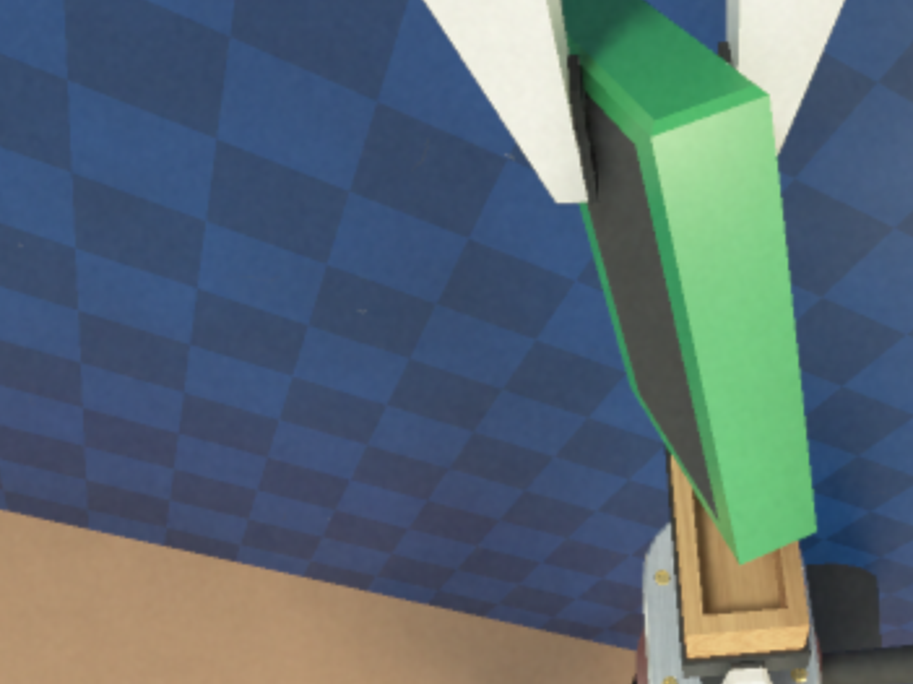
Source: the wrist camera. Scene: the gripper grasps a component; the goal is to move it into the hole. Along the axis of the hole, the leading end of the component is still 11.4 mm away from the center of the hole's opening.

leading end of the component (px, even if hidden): (715, 456)
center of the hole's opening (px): (730, 479)
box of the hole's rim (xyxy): [680, 360, 787, 615]
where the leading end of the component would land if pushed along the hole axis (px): (715, 482)
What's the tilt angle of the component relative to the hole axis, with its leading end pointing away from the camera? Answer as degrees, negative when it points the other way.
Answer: -17.5
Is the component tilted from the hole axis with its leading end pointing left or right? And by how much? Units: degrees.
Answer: 8.0° right
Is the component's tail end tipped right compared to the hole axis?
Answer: no
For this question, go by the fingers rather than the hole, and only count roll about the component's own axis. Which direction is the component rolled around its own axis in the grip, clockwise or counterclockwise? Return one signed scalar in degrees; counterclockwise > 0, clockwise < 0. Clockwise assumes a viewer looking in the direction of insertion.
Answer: 18.9
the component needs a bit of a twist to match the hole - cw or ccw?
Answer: cw
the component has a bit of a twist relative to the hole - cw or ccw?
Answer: ccw
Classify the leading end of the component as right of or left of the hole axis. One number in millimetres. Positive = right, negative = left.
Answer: -3.1
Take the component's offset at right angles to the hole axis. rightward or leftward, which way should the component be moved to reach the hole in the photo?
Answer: rightward
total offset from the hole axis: 3.2 mm
